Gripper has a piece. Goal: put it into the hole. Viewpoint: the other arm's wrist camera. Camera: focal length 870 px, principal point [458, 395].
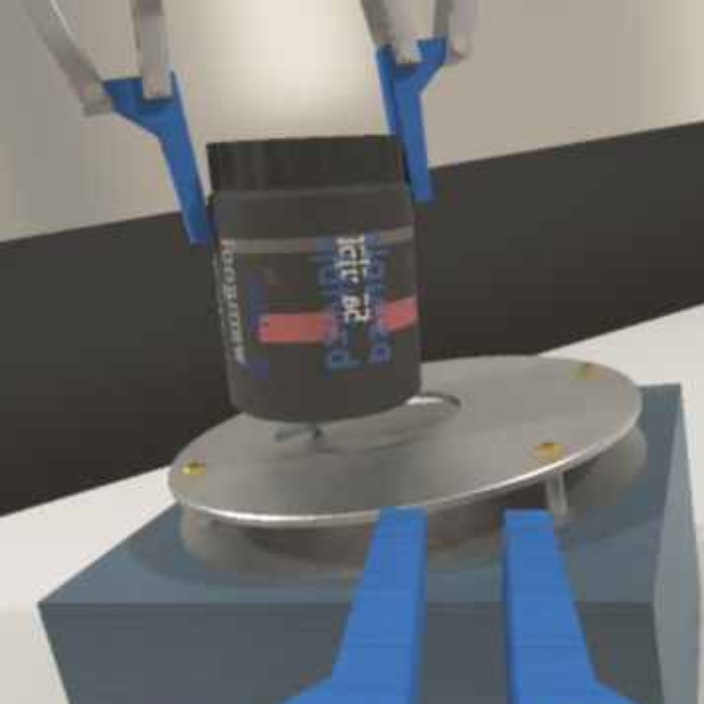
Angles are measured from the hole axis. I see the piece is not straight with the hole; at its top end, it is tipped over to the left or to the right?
It is tipped to the right.
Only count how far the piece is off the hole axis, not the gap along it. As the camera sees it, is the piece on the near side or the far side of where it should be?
the near side
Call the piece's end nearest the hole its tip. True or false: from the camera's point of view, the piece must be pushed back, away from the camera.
True
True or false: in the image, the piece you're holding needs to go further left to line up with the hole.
False
